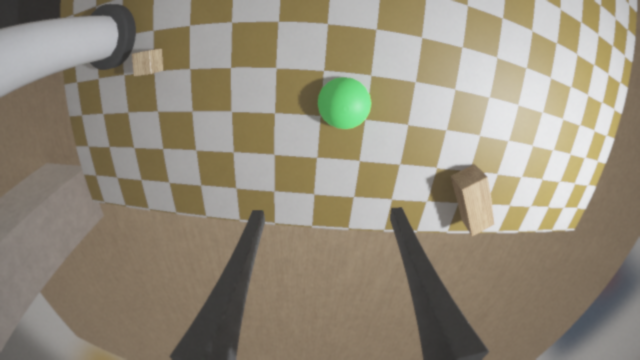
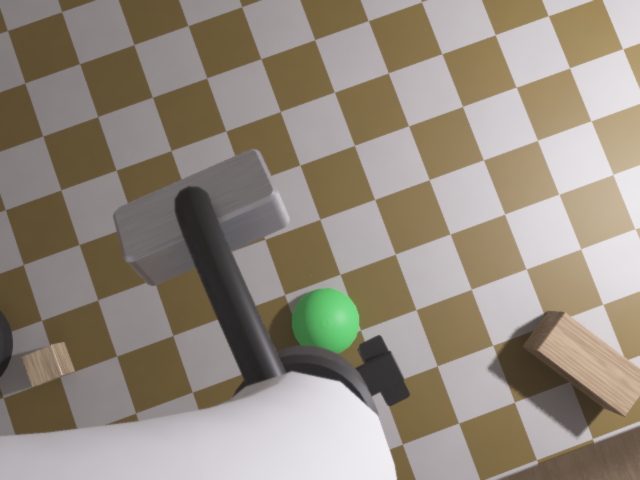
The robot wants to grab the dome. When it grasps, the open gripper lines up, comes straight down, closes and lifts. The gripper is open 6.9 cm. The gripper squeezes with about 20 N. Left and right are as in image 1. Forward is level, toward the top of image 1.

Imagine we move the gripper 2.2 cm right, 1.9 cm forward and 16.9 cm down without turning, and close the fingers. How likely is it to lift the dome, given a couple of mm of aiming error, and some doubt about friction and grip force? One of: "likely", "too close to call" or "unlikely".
unlikely

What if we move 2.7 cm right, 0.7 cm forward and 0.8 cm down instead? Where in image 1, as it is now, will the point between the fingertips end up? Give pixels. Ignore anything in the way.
(375, 196)

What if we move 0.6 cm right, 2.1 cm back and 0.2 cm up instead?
(337, 245)

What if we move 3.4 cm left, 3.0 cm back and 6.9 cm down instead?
(284, 194)

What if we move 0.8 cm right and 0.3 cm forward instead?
(342, 210)
